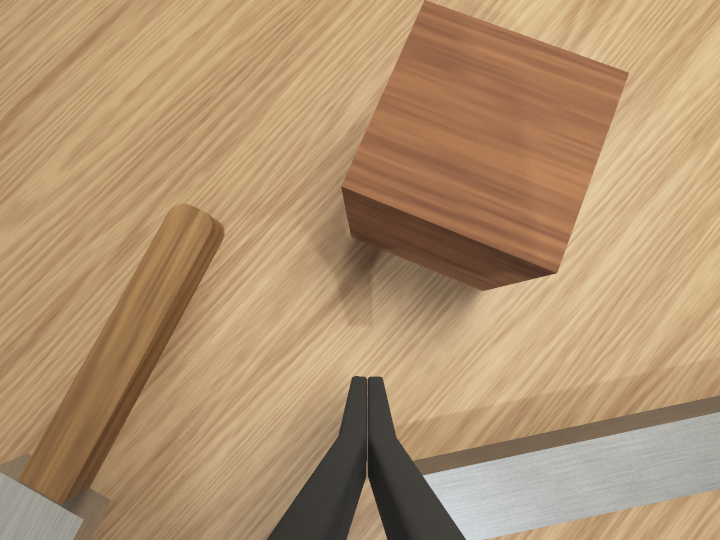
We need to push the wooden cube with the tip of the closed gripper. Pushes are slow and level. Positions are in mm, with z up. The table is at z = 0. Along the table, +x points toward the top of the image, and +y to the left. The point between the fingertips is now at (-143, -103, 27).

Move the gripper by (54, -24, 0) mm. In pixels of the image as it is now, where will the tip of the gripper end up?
(439, 222)

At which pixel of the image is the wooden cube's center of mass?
(459, 173)

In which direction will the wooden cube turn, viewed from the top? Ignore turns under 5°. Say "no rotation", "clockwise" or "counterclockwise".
no rotation
